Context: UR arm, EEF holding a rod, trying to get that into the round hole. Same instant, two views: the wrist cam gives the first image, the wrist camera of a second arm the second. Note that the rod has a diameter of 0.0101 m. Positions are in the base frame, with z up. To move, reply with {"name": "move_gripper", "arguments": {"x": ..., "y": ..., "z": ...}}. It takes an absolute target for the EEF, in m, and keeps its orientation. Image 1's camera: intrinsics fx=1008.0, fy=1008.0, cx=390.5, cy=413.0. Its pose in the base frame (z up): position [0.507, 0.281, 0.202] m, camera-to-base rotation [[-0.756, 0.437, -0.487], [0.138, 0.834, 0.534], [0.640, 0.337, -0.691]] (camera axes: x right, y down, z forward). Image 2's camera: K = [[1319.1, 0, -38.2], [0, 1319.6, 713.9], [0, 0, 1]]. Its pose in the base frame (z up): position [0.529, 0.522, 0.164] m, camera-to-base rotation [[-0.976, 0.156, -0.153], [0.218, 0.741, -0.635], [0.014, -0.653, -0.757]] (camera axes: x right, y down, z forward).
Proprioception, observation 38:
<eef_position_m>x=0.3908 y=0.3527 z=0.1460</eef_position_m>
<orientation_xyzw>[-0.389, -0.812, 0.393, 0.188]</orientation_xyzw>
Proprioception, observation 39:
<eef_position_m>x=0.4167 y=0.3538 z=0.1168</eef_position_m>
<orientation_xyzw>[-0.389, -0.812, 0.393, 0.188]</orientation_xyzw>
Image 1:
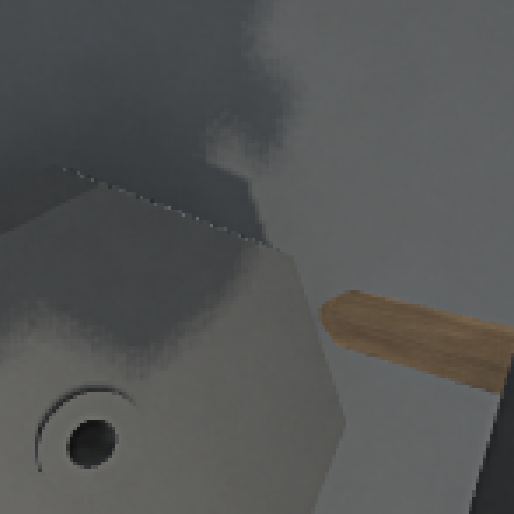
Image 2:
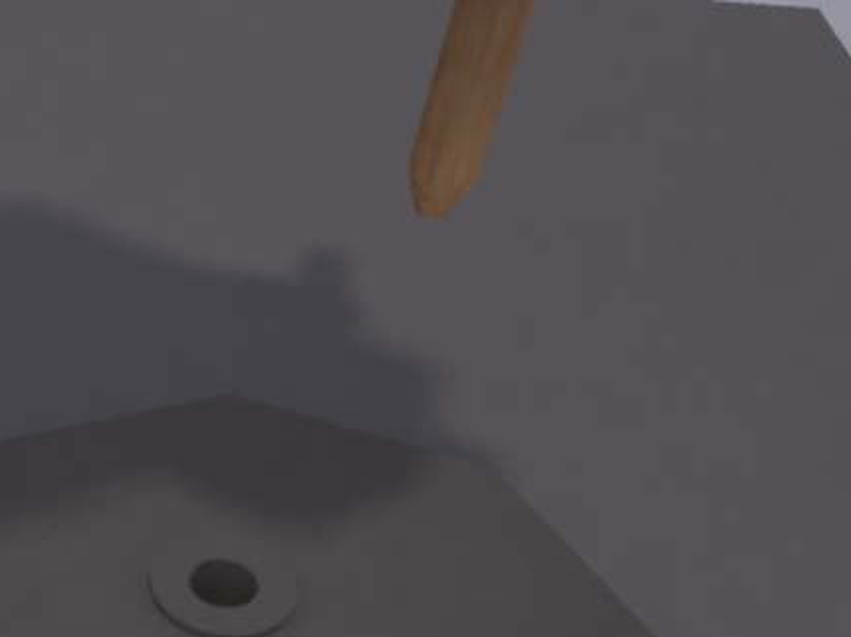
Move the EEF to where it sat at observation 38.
{"name": "move_gripper", "arguments": {"x": 0.3908, "y": 0.3527, "z": 0.1460}}

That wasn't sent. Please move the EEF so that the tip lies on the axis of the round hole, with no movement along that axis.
{"name": "move_gripper", "arguments": {"x": 0.4514, "y": 0.3810, "z": 0.1168}}
